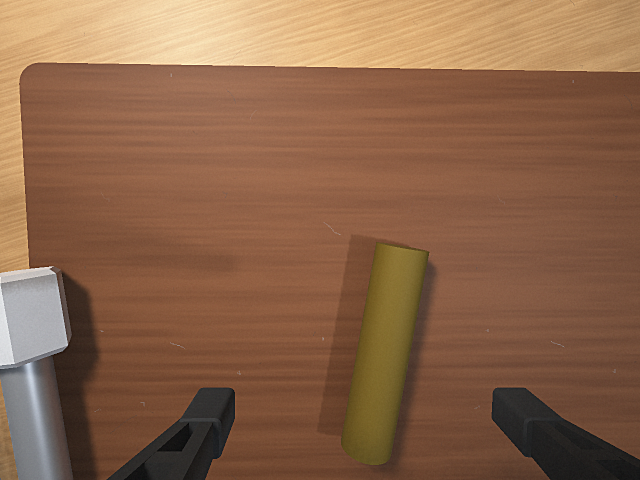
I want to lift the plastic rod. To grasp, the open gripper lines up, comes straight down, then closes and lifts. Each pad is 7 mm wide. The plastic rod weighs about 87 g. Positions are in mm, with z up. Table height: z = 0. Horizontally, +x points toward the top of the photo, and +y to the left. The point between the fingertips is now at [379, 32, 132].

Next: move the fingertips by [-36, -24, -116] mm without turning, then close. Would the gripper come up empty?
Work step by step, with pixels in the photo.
Open fingertips: [317, 357] and [430, 357]
Their height above the table: 16 mm
Way in: clear.
The fingers overlap it by 16 mm from their tips.
Width at the pads: 32 mm
Once gripped, the pads press on it about 10° from head-on.
Weight: about 87 g
Center of mass: [383, 348], 6 mm horizontally from the middle of where it's gripped
The pads can hold that.
Answer: No
